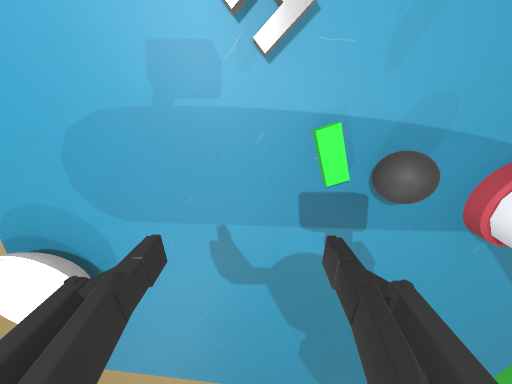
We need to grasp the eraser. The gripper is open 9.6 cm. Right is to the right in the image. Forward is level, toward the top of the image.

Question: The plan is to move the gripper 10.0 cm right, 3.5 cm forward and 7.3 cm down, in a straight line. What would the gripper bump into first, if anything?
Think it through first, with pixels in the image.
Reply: Path of the gripper's tip: [243, 249] to [364, 161]
Height above the table: 8.6 cm to 1.3 cm
After 8.0 cm, a finger hits the ball at [405, 184].
Answer: The ball

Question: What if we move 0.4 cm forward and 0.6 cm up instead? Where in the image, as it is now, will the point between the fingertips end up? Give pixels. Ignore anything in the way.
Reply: [242, 250]

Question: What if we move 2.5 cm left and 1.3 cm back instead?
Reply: [204, 264]
